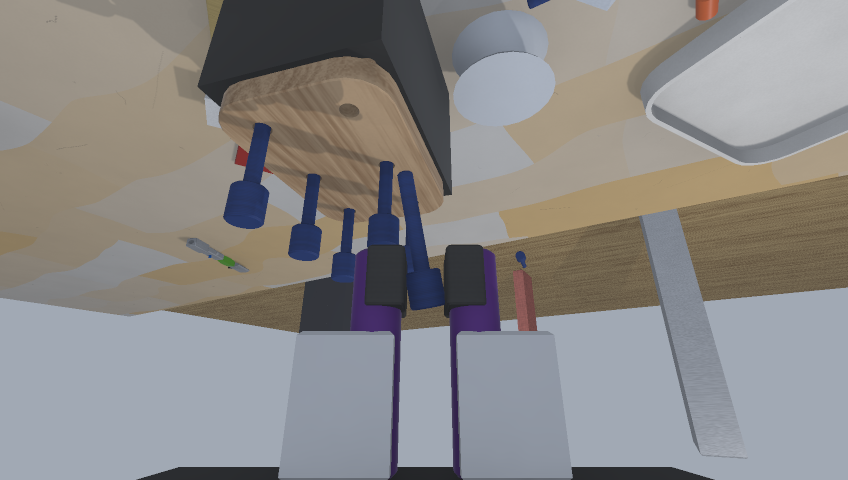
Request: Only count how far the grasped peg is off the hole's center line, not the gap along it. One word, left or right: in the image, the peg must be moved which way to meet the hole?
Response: left

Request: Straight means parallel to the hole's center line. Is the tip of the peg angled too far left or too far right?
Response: Too far left

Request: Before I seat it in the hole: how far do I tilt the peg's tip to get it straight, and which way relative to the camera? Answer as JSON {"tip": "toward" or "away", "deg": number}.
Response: {"tip": "away", "deg": 12.7}

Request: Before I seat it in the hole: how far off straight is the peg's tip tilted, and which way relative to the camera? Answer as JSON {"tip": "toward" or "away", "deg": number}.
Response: {"tip": "toward", "deg": 12.7}

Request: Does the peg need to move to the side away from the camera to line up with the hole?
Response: No

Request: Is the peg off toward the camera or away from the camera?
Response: away from the camera
